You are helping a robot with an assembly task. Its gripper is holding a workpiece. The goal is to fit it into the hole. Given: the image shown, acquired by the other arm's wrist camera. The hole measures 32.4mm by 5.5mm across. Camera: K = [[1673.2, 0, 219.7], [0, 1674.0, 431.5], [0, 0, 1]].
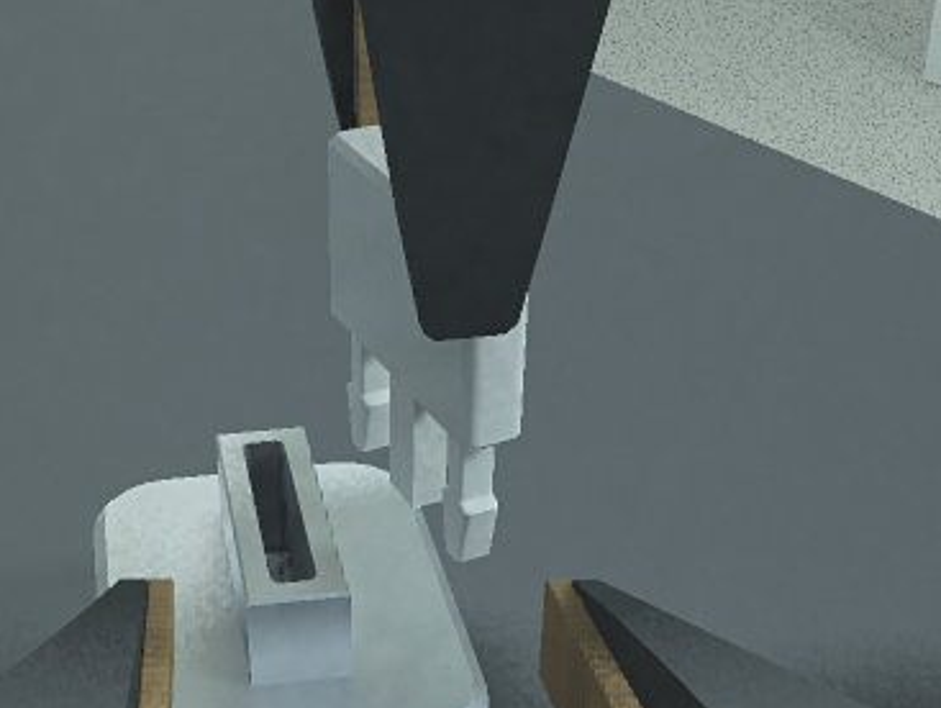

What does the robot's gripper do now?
Tilt the workpiece's top 3° away from the camera, pivoting on its lower end. Twist it 16° clockwise, as seen from its top. Shift the workpiece 17 mm left and 5 mm away from the camera. Then push it straight in.
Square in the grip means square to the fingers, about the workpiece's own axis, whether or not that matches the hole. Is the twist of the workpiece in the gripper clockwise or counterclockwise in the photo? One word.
counterclockwise
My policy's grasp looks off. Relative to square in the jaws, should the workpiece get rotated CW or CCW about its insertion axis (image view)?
CW
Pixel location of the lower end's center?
(417, 493)
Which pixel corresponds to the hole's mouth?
(277, 507)
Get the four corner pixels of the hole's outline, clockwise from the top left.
(241, 443), (283, 439), (318, 579), (271, 584)
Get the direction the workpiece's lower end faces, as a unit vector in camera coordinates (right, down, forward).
[0.05, 0.84, 0.54]
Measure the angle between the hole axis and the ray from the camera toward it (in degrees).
57°
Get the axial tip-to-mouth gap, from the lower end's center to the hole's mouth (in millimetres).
4 mm
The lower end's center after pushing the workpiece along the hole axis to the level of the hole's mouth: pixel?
(417, 524)
